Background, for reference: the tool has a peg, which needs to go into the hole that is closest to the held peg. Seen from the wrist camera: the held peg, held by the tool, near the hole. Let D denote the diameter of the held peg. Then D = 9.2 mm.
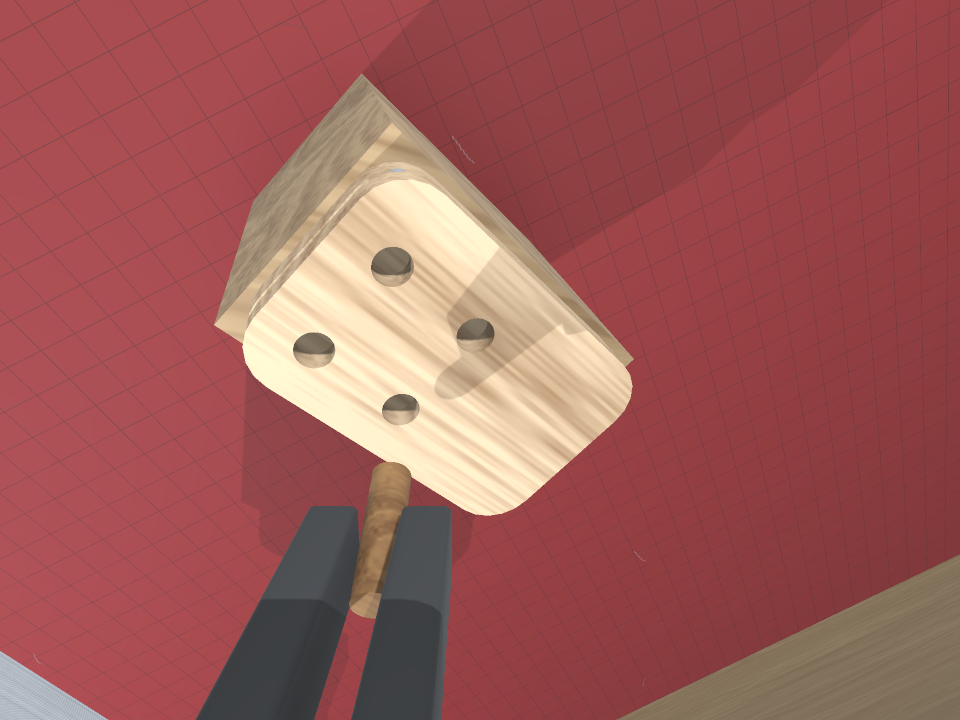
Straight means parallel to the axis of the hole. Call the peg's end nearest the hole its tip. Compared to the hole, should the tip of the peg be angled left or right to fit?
Left.
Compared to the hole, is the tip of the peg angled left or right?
Right.
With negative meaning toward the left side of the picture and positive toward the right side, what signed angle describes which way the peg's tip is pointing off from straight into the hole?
+13°
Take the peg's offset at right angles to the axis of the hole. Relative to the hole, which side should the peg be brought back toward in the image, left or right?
Right
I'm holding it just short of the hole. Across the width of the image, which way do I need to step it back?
To the right.
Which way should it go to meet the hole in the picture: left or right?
Right
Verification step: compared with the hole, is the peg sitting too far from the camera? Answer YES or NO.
YES
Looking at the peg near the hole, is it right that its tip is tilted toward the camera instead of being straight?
Yes
